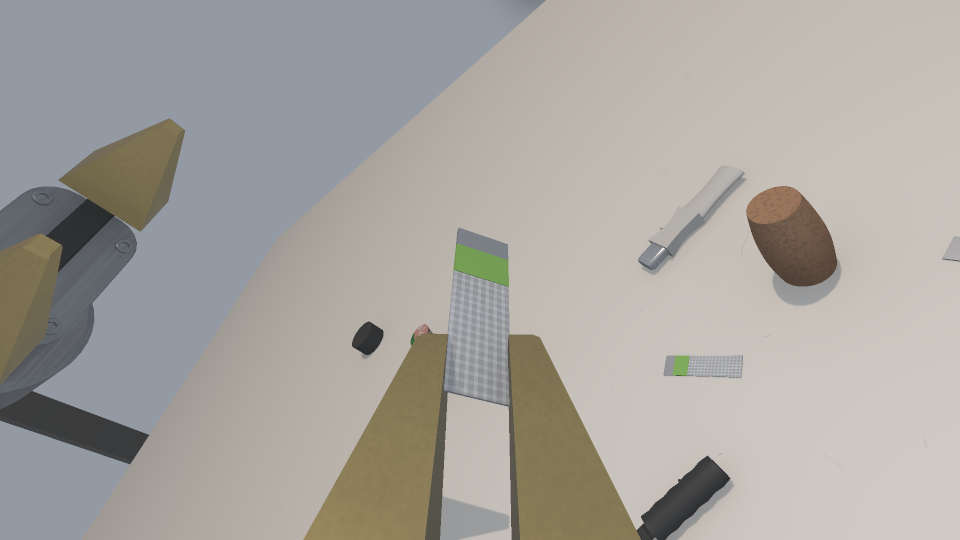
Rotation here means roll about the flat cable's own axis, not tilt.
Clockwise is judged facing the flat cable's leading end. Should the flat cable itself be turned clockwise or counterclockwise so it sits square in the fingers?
clockwise
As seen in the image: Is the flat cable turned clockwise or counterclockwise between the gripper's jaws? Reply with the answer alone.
clockwise
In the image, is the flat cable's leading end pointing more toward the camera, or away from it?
away
